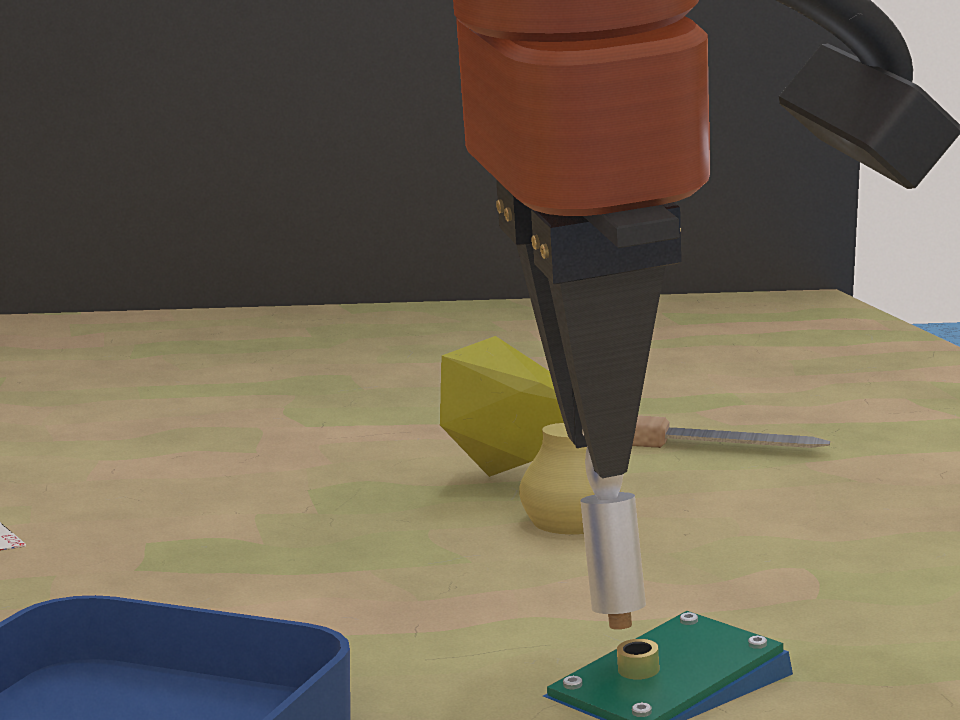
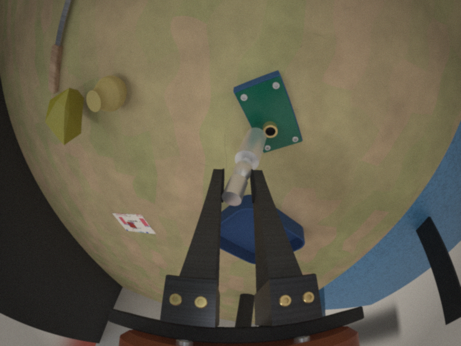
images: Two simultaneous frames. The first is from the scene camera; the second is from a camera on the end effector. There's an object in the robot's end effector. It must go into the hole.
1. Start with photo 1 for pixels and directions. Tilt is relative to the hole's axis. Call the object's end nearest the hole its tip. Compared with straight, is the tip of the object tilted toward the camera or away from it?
The tip is tilted 11° toward the camera.
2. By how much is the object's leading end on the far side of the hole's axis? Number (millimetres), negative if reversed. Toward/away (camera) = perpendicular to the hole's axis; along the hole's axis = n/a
+10
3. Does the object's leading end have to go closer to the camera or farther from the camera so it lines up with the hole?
Closer
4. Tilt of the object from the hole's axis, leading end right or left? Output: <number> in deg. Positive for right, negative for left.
+2
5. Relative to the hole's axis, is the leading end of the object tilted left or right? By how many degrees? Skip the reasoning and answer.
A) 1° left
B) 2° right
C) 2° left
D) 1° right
B
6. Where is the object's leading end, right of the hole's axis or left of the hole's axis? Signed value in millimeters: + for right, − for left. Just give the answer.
-5
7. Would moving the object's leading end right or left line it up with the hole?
Right
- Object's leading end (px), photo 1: (620, 626)
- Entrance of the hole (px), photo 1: (637, 648)
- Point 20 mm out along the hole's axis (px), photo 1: (633, 586)
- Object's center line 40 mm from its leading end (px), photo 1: (607, 497)
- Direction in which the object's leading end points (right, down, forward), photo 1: [0.11, 0.99, 0.11]
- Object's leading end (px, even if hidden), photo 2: (257, 133)
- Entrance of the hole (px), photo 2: (270, 131)
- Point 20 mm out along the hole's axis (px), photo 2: (271, 145)
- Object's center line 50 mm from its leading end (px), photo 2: (242, 170)
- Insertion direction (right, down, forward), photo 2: [0.11, -0.69, 0.72]
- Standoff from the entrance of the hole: 3 mm
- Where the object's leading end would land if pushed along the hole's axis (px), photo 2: (257, 131)
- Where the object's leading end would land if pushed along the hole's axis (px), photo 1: (621, 634)
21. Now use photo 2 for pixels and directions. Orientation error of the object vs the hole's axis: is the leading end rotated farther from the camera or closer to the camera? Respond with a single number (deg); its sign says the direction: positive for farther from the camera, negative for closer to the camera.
+3
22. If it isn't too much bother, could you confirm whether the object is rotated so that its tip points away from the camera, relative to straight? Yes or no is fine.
Yes
